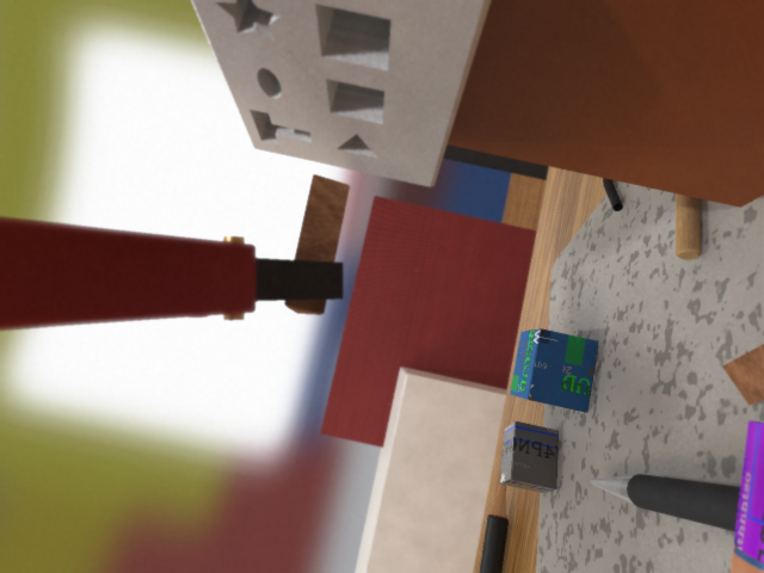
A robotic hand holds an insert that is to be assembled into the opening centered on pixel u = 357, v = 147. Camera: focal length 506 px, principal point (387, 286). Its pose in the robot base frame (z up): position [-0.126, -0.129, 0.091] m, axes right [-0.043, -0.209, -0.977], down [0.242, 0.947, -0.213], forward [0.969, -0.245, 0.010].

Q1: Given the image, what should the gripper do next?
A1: Swing the insert's tail end 2.5° left, pivoting on its leading end. Roll it 40.2° clockwise, as seen from its tail end. Move the insert 6 mm right and 13 mm towards the camera. Then slide it straight in.

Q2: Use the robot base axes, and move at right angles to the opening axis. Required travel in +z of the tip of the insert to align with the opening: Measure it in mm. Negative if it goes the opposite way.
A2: -8

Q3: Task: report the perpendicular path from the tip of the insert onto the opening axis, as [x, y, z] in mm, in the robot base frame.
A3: [-11.6, 0.0, -7.9]

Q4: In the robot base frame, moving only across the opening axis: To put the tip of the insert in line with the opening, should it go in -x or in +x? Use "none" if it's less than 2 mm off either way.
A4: -x

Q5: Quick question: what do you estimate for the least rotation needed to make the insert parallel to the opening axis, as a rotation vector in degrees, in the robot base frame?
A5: [2, 0, 2]

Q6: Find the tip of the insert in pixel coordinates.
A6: (329, 182)

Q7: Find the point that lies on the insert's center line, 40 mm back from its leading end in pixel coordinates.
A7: (304, 296)

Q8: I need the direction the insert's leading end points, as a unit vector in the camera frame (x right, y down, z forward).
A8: [0.17, -0.96, 0.21]

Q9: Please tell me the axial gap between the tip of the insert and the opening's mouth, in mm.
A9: 9 mm

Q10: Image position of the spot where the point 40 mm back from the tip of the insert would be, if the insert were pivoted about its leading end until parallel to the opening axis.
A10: (299, 294)

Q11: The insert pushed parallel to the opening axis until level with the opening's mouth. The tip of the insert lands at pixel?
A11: (334, 159)
